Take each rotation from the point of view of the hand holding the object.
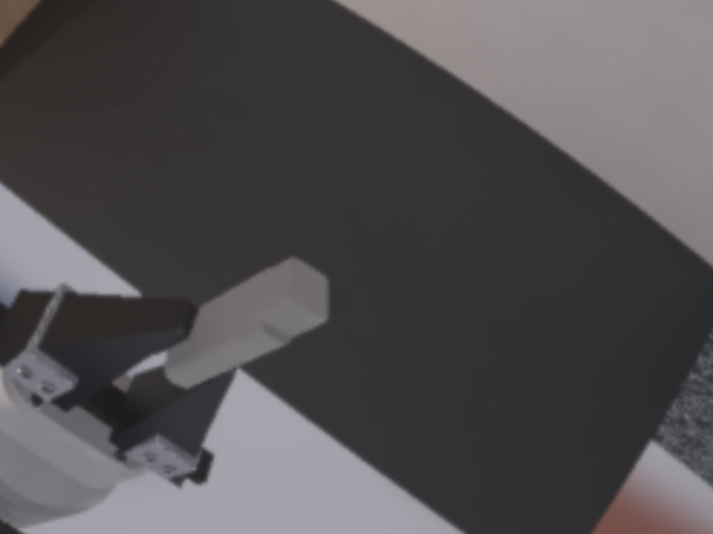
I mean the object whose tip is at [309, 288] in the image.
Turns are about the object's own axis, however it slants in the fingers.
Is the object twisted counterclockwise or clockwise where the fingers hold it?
Clockwise
